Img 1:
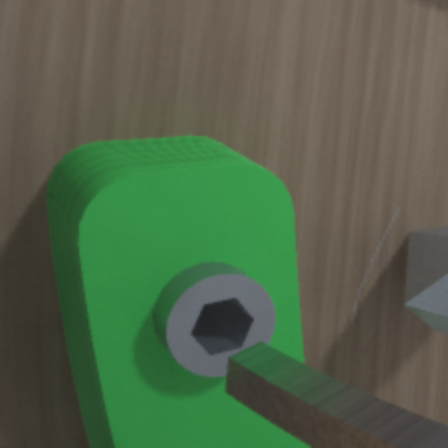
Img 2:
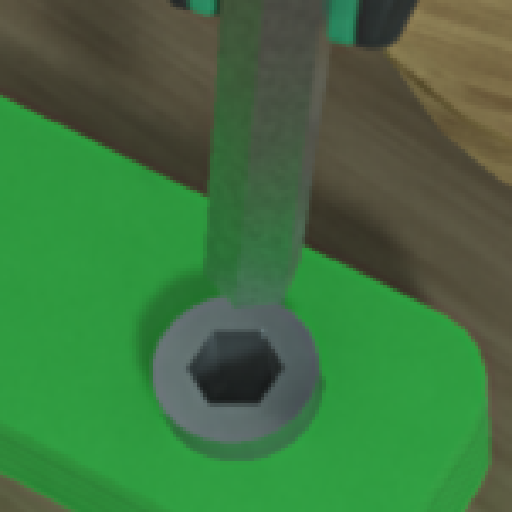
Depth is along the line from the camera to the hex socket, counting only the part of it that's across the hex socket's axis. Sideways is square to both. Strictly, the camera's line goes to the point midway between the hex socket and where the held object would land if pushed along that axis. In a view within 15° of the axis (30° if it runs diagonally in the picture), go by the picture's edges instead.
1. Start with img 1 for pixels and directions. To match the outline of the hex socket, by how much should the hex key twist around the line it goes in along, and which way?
Clockwise, 11°.
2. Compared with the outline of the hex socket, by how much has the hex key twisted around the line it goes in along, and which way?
Anticlockwise, 11°.
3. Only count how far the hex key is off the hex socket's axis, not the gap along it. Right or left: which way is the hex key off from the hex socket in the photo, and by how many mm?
Left, 2 mm
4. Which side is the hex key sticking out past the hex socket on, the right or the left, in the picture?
left
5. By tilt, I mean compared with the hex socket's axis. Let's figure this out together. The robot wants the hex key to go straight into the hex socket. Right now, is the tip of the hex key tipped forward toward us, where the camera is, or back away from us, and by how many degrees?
Back away from us, 9 degrees.
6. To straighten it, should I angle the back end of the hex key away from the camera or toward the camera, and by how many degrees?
Away from the camera, 9 degrees
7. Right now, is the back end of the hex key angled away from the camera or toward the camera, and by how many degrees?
Toward the camera, 9 degrees
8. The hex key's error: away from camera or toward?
Toward the camera.
